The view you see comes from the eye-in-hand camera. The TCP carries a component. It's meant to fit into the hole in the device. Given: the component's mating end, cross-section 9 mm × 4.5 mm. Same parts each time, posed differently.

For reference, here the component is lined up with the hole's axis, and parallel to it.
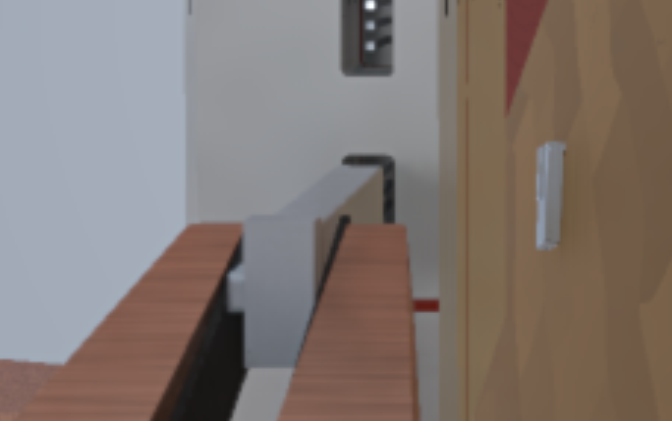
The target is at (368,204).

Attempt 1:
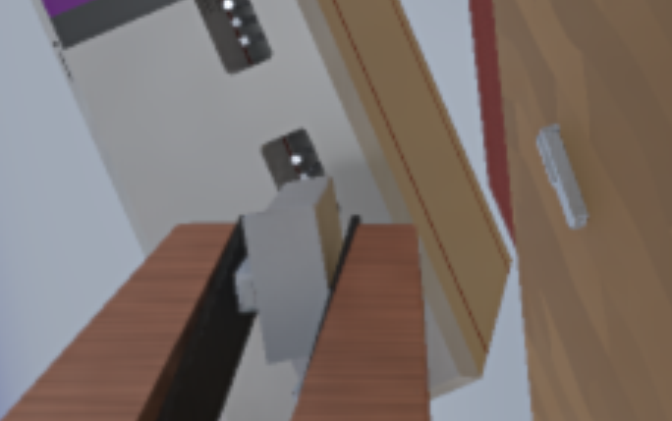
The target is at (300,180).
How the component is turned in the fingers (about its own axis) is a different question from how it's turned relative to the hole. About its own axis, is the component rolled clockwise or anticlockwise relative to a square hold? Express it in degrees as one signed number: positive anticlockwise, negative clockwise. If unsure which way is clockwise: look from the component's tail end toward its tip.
9.8
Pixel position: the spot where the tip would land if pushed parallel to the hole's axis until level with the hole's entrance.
(336,206)
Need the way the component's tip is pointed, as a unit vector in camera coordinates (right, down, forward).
[-0.16, 0.02, 0.99]

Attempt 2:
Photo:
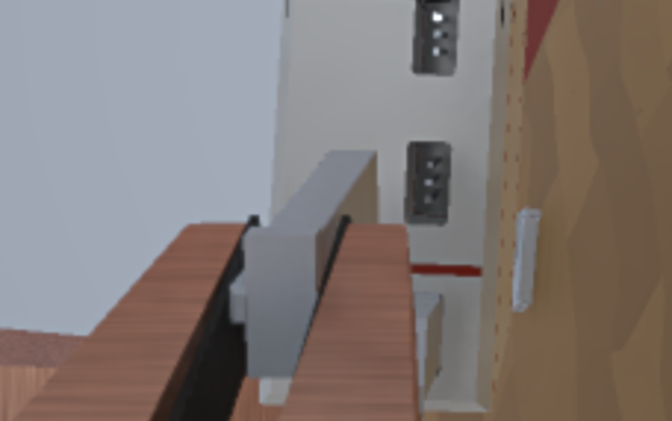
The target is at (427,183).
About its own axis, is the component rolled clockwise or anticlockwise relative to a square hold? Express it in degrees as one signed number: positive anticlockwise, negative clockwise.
-0.2
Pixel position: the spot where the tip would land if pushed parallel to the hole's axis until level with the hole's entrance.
(395,170)
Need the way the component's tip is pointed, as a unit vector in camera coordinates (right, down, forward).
[-0.02, -0.13, 0.99]

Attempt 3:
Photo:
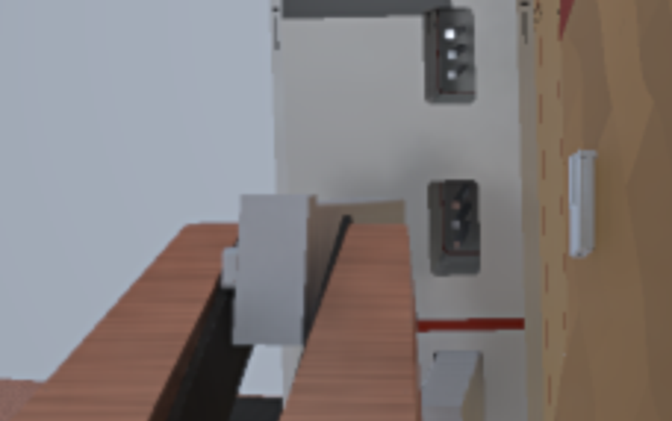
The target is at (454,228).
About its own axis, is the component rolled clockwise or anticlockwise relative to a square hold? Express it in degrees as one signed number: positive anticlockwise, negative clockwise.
-0.6
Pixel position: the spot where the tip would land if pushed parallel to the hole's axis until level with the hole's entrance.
(397,226)
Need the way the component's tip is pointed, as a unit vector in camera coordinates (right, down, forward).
[0.10, 0.13, 0.99]

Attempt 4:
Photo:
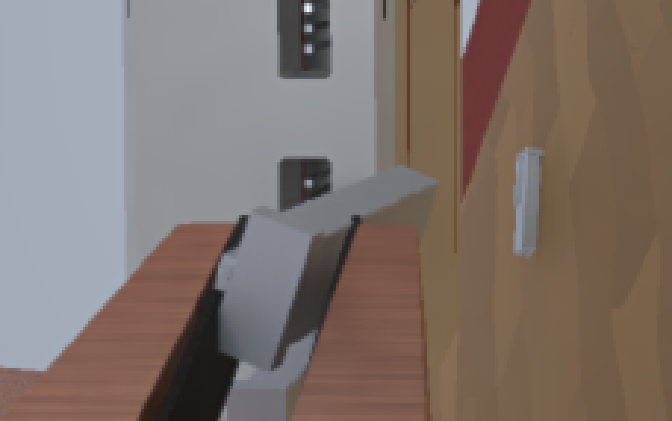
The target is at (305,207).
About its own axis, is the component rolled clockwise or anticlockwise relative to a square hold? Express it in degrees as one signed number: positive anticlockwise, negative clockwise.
-18.5
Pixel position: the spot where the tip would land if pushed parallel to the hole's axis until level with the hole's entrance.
(413,207)
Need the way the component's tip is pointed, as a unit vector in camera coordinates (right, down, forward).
[0.21, -0.03, 0.98]

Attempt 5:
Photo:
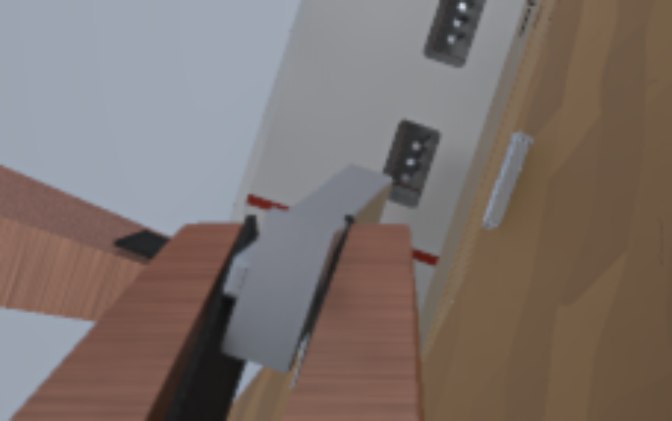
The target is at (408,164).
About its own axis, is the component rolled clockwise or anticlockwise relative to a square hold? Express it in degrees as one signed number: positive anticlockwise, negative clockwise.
-18.4
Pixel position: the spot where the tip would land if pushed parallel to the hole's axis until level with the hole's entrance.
(408,164)
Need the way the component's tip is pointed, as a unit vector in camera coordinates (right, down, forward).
[0.00, -0.03, 1.00]

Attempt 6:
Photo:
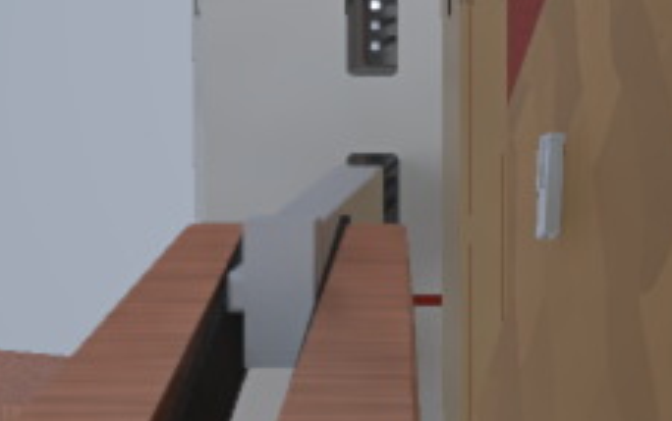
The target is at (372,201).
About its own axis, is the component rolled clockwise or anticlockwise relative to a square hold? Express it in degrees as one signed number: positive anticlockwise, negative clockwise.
0.0
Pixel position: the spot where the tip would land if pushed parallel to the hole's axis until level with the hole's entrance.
(373,199)
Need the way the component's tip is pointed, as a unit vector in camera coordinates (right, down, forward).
[0.01, -0.04, 1.00]

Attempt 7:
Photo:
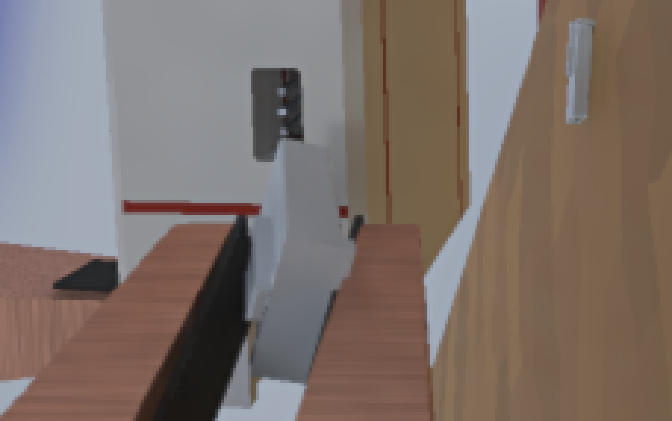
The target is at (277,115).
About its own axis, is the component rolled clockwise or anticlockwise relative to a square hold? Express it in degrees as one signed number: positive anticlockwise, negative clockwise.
-16.5
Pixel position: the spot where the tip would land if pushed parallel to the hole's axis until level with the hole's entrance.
(322,161)
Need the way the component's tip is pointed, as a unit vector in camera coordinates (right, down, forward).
[-0.26, -0.18, 0.95]
